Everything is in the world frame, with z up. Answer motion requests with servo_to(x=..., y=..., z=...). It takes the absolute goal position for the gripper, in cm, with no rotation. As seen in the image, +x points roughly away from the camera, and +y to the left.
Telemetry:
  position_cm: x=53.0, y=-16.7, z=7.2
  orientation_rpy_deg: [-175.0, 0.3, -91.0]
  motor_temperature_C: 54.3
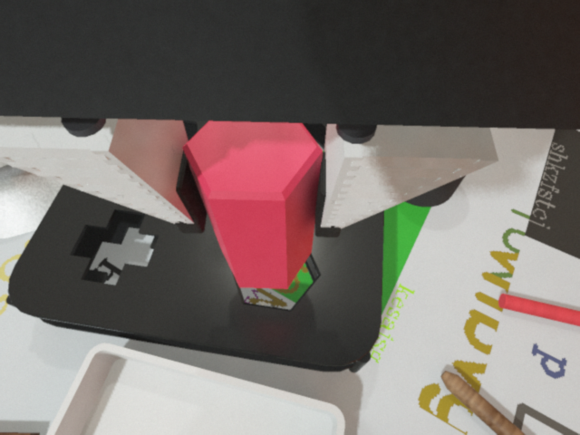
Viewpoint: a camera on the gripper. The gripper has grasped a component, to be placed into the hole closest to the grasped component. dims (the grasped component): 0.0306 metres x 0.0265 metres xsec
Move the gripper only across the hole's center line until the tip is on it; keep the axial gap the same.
servo_to(x=53.3, y=-16.9, z=7.2)
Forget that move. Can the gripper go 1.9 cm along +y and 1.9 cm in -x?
servo_to(x=51.1, y=-14.8, z=7.2)
